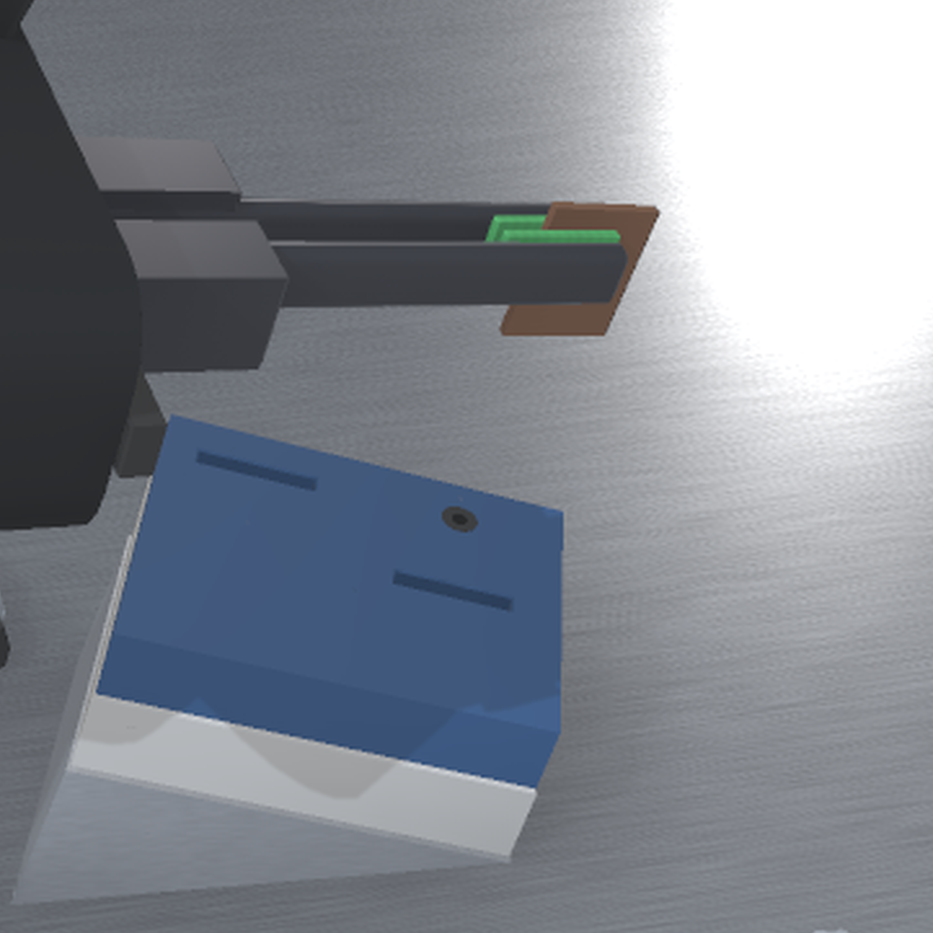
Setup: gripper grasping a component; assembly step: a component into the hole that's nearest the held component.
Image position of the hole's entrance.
[454, 590]

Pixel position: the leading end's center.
[552, 333]

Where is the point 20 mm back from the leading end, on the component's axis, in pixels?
[586, 254]

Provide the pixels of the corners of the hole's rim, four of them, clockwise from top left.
[396, 570], [512, 597], [512, 610], [394, 582]

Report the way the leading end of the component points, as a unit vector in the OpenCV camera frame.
[-0.38, 0.80, 0.46]

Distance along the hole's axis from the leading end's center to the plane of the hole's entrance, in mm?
69.1 mm

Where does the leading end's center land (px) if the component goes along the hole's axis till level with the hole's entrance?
[453, 584]

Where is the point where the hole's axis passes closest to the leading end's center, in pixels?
[553, 338]

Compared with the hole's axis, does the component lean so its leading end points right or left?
Left

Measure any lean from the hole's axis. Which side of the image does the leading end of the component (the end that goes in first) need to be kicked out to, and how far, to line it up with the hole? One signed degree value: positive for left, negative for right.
-1.6°

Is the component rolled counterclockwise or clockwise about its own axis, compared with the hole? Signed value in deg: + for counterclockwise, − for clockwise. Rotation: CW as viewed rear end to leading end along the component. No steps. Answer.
26.1

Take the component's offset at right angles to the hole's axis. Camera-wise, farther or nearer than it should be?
Farther
